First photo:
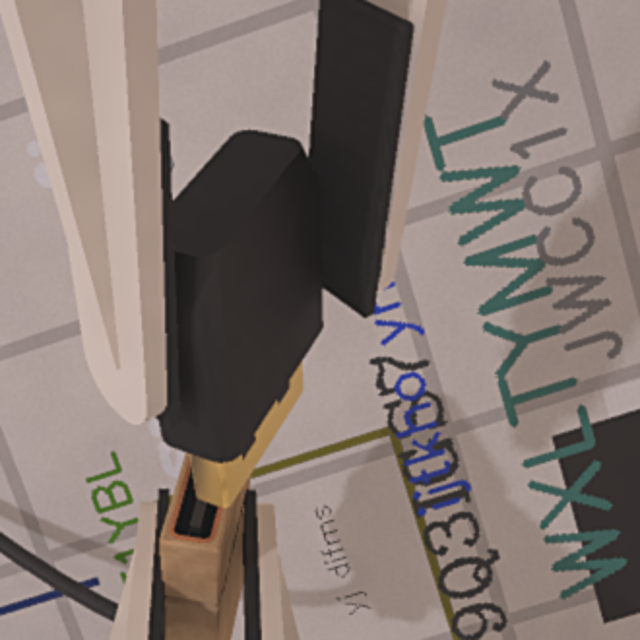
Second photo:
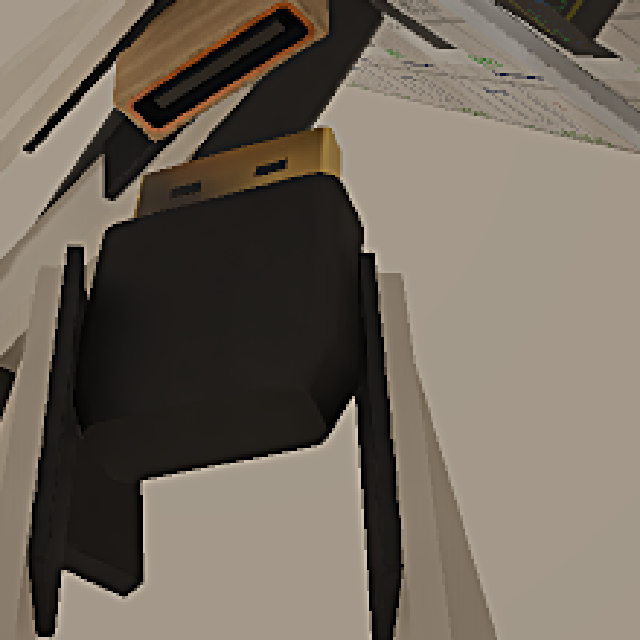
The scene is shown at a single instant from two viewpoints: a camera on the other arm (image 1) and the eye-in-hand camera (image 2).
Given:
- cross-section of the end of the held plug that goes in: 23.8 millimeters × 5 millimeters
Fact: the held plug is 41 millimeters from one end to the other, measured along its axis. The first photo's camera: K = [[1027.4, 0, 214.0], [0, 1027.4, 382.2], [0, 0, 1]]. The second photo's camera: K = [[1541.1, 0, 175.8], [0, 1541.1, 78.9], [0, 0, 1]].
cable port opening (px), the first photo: (208, 471)
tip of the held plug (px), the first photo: (252, 440)
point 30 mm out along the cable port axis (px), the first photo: (207, 313)
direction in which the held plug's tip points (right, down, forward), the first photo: [0.10, 0.70, 0.70]
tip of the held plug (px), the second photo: (240, 165)
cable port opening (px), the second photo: (218, 69)
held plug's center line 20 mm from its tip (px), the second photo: (224, 283)
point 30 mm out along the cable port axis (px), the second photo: (214, 248)
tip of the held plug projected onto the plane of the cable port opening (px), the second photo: (240, 110)
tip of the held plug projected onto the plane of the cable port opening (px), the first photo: (250, 488)
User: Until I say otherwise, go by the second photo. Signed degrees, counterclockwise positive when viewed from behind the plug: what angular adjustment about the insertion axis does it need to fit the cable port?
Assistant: +17
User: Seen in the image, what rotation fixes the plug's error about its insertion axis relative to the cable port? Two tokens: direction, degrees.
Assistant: anticlockwise 17
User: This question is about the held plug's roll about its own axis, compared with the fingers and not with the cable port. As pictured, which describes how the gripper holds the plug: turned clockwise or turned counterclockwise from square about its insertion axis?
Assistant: It's held turned counterclockwise from square.
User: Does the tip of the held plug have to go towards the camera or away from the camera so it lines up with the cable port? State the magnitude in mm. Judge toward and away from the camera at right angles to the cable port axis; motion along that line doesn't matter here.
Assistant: 6.2 mm towards
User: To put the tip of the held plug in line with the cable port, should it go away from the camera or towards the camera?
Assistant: towards
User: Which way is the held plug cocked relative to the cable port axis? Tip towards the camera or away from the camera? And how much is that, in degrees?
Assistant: 3 degrees away
